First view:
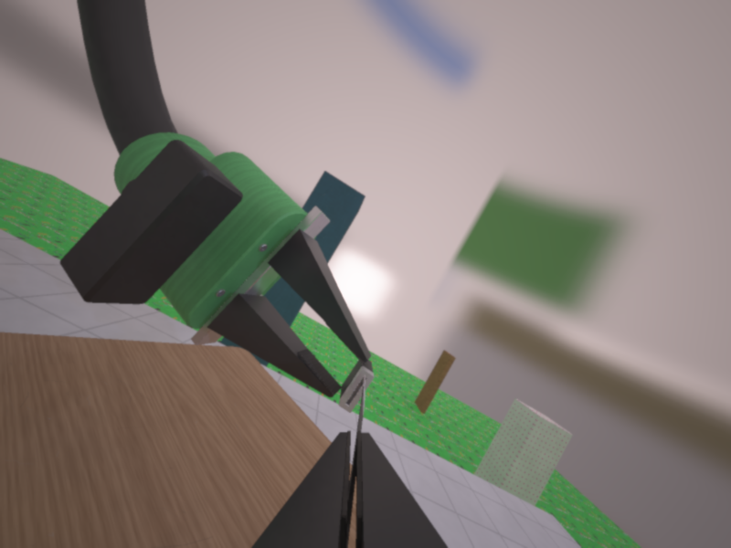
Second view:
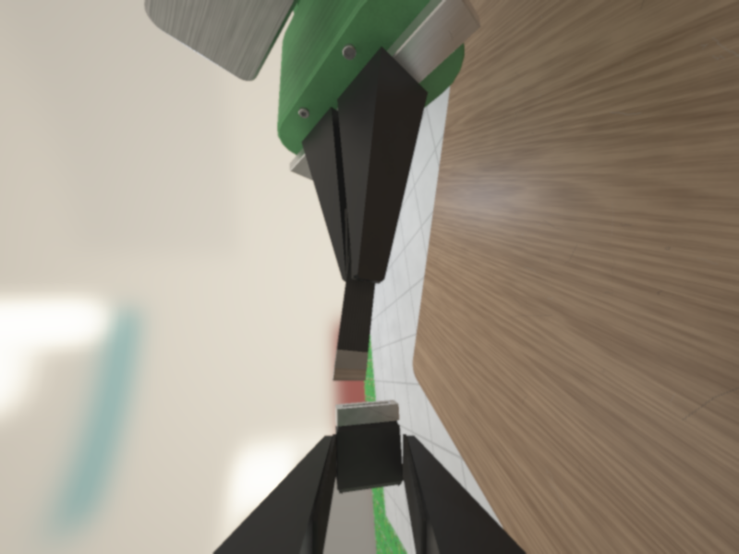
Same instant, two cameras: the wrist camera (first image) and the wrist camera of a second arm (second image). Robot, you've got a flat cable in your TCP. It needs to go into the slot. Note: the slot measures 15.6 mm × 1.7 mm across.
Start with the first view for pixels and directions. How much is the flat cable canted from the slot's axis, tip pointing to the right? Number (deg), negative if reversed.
6

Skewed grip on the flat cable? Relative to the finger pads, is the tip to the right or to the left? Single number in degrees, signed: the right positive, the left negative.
5

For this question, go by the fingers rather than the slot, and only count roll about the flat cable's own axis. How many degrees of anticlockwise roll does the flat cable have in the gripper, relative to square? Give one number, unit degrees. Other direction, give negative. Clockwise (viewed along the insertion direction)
0

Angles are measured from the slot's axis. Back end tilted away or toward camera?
away

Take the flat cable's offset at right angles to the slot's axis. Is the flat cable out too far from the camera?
No

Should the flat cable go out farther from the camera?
Yes

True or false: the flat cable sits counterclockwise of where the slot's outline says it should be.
True.

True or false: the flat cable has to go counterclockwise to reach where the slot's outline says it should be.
False.
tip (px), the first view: (364, 389)
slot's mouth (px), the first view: (356, 391)
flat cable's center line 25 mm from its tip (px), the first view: (359, 427)
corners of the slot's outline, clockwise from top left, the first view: (363, 376), (366, 378), (348, 405), (345, 403)
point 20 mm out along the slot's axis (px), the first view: (356, 412)
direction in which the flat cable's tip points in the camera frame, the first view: [0.07, -0.11, 0.99]
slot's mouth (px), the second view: (366, 404)
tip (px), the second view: (349, 380)
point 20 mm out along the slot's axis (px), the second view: (364, 343)
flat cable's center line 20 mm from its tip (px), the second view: (356, 323)
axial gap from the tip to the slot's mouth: 8 mm
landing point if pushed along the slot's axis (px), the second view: (350, 405)
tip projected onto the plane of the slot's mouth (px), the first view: (364, 382)

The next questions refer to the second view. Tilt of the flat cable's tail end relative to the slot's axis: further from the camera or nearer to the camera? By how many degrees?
0°
